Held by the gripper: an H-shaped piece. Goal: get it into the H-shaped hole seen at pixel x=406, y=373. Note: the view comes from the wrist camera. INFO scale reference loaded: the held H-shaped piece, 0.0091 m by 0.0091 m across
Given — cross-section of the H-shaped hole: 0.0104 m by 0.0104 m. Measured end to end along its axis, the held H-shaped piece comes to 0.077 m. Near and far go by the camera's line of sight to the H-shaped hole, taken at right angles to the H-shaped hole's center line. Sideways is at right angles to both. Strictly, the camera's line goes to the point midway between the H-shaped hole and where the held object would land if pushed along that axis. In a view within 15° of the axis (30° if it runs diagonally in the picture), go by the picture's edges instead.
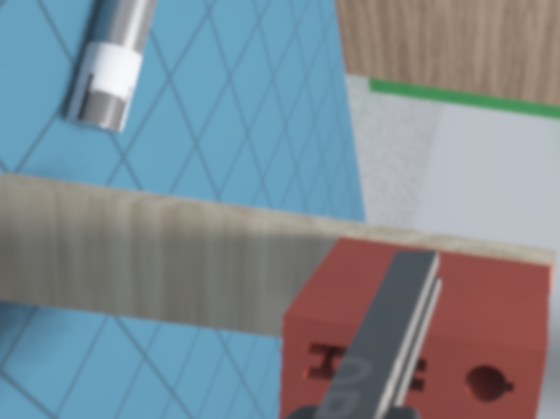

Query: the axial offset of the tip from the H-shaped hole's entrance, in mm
25.5 mm
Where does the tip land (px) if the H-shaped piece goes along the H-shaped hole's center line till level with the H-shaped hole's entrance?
(437,225)
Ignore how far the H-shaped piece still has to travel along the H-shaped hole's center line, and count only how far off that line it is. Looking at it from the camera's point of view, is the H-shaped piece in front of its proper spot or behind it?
front
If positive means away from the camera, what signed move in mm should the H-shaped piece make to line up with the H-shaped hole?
+43.9 mm
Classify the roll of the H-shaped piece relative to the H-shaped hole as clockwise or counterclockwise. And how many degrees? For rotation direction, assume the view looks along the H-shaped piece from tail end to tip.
Counterclockwise, 8.1°
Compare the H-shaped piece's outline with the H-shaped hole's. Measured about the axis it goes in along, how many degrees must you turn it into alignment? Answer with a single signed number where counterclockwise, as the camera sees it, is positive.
-8.1 degrees
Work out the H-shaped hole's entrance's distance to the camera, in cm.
21.4 cm
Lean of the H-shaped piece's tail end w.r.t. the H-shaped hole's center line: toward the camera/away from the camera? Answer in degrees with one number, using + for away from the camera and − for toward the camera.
1.3
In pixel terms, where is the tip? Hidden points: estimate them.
(418,268)
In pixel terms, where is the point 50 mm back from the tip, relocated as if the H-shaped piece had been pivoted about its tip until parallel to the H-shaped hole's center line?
(359,407)
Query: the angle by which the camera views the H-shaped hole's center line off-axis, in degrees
34.8°
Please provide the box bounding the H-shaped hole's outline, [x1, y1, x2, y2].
[385, 354, 426, 392]
